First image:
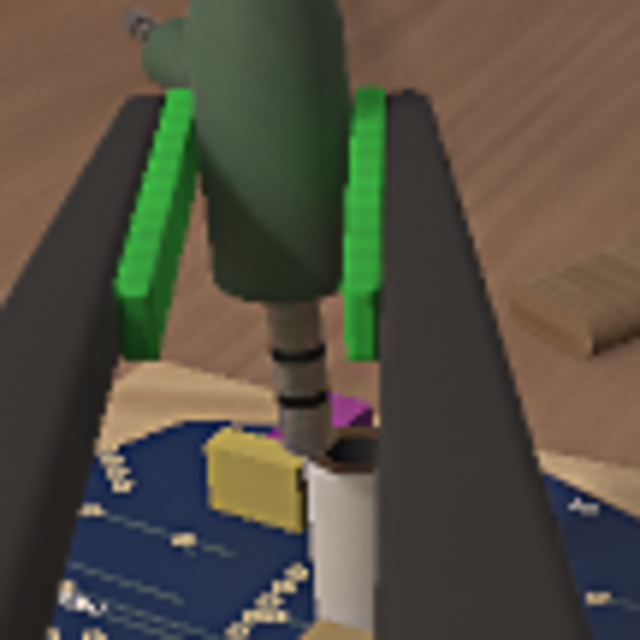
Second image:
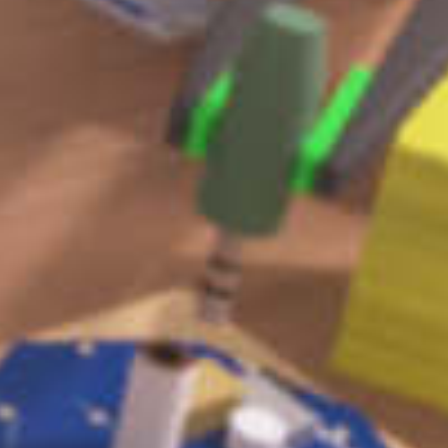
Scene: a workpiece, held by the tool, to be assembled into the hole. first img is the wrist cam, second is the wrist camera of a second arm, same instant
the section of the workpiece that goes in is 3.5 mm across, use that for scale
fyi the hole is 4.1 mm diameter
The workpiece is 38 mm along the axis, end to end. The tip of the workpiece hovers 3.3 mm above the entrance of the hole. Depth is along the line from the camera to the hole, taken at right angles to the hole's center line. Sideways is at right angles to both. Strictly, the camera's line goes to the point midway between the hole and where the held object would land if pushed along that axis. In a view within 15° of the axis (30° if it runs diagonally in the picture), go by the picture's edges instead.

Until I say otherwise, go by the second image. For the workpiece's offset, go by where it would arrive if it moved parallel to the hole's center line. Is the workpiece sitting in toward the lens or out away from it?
out
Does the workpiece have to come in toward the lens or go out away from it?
in
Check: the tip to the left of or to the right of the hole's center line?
right
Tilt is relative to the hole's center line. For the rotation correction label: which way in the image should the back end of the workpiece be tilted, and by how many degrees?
Left, 2.1°
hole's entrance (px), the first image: (353,450)
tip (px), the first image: (309,448)
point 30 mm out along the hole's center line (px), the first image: (332,61)
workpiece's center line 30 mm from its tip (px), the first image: (265,42)
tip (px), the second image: (208,319)
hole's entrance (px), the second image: (166,355)
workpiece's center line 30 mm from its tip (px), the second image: (275,86)
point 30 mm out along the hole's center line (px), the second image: (221,119)
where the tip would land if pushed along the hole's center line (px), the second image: (202,343)
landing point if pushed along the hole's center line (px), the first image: (311,489)
